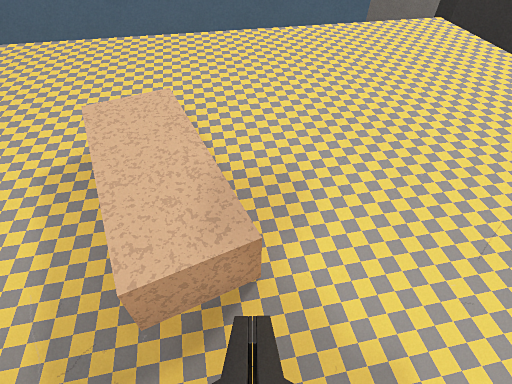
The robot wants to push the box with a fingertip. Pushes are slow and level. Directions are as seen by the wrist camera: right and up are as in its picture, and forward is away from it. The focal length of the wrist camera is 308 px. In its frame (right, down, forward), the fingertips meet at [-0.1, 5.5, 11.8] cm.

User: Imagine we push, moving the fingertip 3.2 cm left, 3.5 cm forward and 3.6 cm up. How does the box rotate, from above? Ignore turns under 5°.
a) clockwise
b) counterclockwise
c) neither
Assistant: c

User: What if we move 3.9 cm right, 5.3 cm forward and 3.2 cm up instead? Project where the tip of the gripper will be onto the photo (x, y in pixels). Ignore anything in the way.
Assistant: [324, 234]
